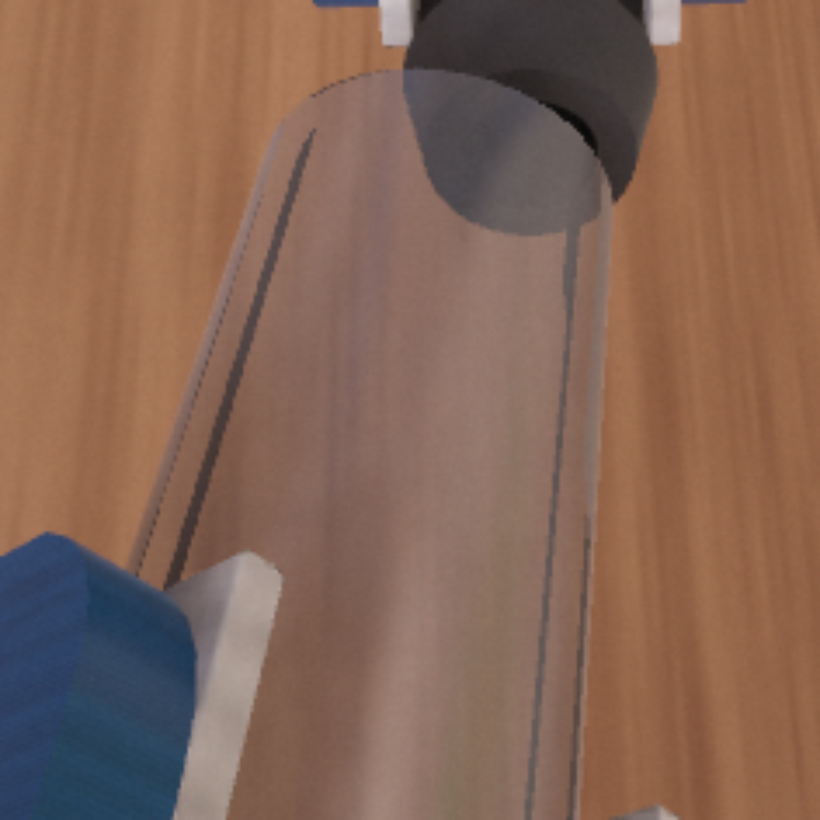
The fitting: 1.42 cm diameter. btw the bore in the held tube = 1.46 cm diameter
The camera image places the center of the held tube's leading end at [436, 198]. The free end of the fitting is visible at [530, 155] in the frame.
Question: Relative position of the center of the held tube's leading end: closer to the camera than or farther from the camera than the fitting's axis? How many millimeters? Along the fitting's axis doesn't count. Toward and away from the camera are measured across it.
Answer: Farther, 0.9 mm

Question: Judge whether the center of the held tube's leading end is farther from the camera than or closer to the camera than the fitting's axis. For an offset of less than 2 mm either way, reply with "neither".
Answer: neither

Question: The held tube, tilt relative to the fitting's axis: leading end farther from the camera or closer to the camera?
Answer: Closer

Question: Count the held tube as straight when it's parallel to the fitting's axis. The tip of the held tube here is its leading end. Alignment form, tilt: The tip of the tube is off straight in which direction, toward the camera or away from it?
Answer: The tip is off straight by 5.1° toward the camera.

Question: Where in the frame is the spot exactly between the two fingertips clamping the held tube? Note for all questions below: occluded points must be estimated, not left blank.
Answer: [343, 744]

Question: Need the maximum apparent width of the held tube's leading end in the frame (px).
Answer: 353 px

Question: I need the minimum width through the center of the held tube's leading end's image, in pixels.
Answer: 245 px

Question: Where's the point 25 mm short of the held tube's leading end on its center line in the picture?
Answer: [341, 693]

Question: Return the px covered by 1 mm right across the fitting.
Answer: 19.3

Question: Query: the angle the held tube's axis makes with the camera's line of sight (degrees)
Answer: 46.7°

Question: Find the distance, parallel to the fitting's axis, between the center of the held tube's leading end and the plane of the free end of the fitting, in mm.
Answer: 2.6 mm

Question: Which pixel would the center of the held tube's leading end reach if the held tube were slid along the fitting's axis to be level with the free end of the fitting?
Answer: [439, 166]
